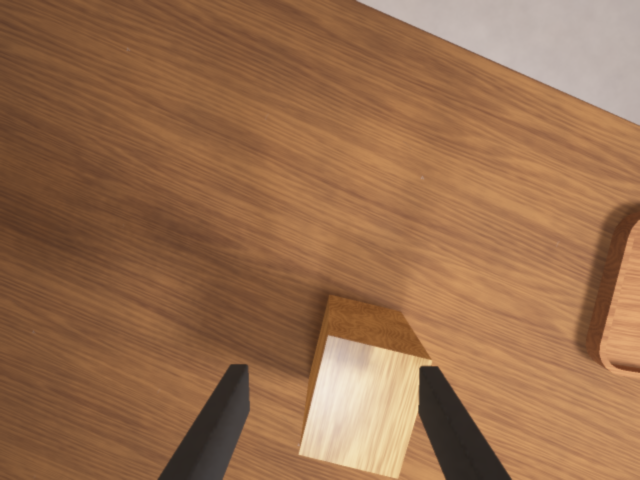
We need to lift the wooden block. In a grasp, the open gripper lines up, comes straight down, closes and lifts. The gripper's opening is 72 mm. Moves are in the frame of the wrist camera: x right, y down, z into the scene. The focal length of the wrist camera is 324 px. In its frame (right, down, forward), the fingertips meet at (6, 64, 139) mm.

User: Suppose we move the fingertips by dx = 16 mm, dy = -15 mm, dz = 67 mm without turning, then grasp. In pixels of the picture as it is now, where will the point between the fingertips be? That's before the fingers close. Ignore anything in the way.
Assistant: (354, 315)

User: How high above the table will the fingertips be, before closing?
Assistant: 22 mm

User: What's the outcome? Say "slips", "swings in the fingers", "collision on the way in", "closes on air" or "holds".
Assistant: holds
